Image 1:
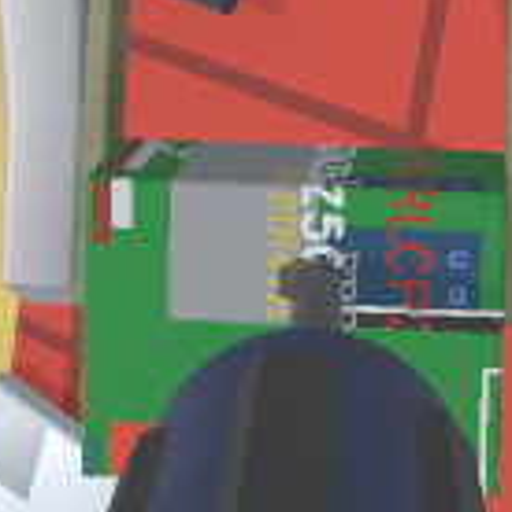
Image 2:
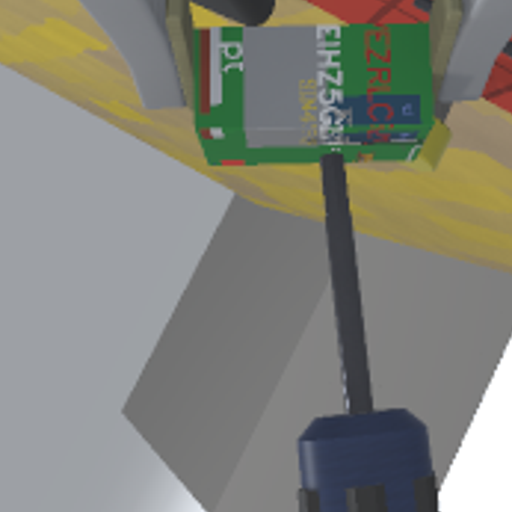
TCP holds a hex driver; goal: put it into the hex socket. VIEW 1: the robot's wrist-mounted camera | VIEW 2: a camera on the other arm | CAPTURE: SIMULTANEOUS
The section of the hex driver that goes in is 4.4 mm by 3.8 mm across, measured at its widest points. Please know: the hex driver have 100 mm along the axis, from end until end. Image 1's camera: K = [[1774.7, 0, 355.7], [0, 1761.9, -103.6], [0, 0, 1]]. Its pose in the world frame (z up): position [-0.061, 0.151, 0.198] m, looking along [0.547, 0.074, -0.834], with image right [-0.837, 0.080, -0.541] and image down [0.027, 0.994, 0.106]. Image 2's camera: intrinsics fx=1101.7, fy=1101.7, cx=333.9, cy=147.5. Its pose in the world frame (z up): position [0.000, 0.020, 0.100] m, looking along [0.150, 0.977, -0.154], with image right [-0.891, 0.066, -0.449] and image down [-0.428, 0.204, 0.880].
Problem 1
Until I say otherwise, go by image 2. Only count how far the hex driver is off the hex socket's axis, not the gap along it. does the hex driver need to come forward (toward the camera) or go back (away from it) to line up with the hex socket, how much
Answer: back, 1.0 mm
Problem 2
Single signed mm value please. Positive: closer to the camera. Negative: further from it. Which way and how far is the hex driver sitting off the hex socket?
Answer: 1.0
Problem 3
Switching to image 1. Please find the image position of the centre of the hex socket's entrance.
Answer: (300, 281)
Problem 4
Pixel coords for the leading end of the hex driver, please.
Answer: (319, 280)
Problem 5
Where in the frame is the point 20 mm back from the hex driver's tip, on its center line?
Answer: (314, 357)
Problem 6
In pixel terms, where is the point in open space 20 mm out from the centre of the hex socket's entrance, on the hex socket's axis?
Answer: (273, 356)
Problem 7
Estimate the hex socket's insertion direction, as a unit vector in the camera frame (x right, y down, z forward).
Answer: [0.07, -0.07, 0.99]
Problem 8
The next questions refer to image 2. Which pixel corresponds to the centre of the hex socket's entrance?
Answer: (318, 140)
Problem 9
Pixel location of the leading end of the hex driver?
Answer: (331, 155)
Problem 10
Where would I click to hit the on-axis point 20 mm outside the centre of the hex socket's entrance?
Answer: (322, 262)
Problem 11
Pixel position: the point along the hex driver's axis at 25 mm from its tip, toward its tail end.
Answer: (348, 309)
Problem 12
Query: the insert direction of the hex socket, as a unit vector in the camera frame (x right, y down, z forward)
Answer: [-0.03, -0.98, 0.21]
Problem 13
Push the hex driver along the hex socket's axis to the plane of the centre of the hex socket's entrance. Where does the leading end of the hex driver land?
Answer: (330, 138)
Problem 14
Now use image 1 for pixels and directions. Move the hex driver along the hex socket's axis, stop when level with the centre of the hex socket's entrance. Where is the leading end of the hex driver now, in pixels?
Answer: (322, 271)
